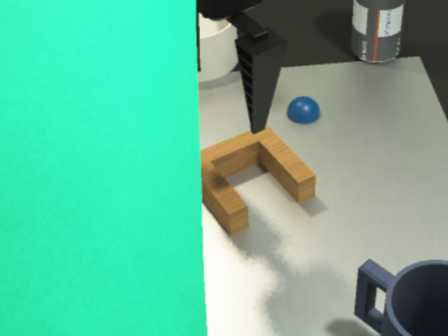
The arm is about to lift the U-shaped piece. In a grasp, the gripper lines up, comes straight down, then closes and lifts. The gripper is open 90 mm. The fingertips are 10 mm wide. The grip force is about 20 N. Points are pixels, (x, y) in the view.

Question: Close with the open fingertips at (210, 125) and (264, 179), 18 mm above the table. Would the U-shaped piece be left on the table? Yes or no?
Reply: No
